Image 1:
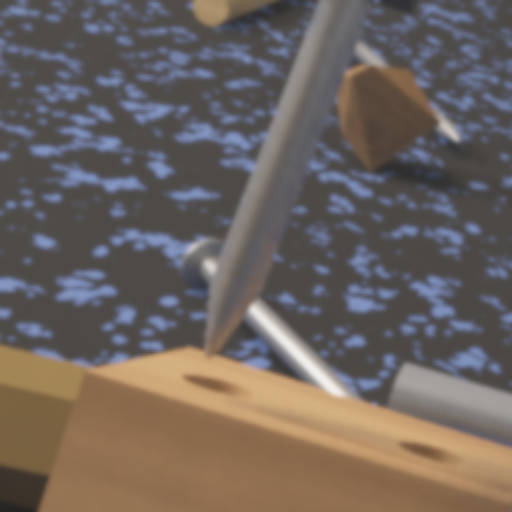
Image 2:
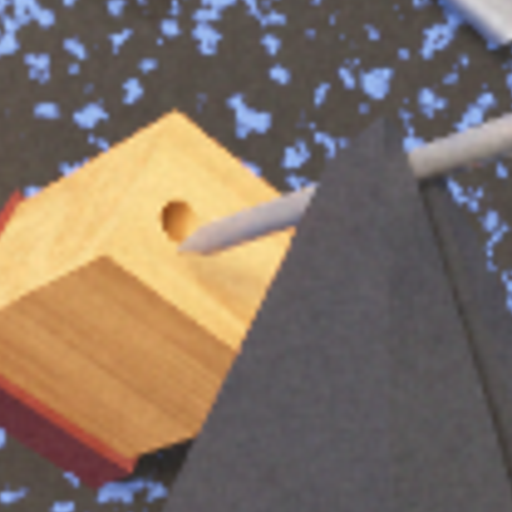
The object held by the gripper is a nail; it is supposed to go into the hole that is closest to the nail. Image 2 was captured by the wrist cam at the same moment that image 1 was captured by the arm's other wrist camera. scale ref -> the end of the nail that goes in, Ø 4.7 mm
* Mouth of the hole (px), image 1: [219, 385]
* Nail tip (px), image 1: [208, 357]
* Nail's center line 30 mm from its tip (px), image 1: [322, 62]
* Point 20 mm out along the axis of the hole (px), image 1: [281, 193]
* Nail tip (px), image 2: [178, 250]
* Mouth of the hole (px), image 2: [180, 222]
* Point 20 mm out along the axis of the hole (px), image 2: [262, 180]
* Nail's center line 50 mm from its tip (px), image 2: [427, 163]
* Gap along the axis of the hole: 3.5 mm
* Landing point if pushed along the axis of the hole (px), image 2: [164, 256]
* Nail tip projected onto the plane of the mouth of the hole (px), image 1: [196, 392]
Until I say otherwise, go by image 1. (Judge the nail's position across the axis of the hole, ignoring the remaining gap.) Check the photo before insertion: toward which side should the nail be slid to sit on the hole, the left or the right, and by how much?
The right, 1.8 mm
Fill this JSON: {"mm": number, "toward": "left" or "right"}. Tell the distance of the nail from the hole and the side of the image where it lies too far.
{"mm": 1.8, "toward": "left"}
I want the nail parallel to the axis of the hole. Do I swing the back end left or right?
Left
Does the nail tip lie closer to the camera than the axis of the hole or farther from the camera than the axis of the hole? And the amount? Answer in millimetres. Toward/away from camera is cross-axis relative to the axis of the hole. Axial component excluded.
Closer, 6.5 mm
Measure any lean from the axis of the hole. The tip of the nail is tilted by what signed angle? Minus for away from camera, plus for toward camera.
-3°
